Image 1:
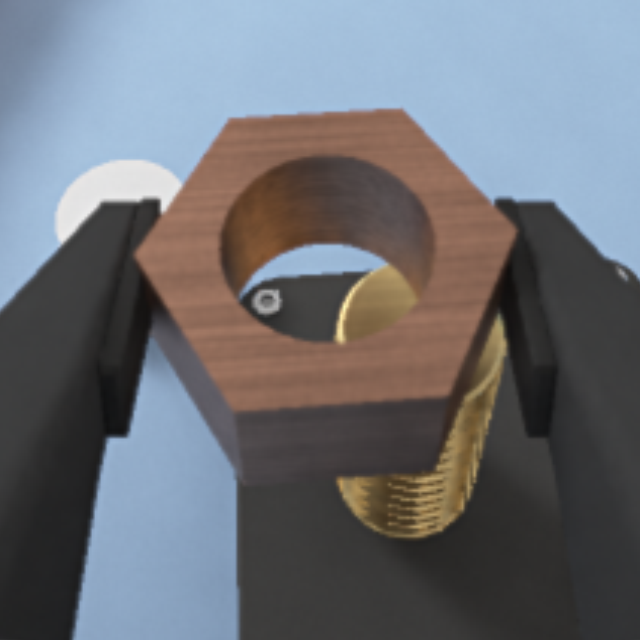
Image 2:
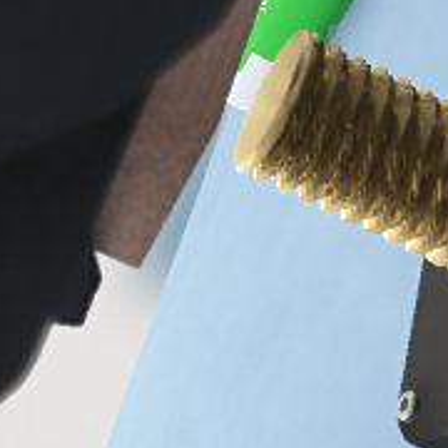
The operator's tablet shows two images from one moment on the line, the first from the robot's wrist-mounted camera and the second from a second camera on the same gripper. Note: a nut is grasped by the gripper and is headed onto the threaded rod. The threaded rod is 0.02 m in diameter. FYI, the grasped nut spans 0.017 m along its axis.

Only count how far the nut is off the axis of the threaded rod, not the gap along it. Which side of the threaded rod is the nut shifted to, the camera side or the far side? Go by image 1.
The camera side, 5 mm.

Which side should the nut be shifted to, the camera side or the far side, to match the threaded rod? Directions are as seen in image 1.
The far side, 5 mm.
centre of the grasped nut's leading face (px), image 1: (327, 327)
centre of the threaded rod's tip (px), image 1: (421, 329)
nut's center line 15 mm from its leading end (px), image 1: (327, 253)
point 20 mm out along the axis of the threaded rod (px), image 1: (433, 234)
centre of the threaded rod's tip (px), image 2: (267, 99)
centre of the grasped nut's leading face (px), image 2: (191, 129)
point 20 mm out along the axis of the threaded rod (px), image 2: (120, 28)
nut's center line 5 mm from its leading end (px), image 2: (151, 110)
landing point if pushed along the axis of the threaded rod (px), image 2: (254, 158)
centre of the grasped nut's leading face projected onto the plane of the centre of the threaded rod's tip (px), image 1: (327, 362)
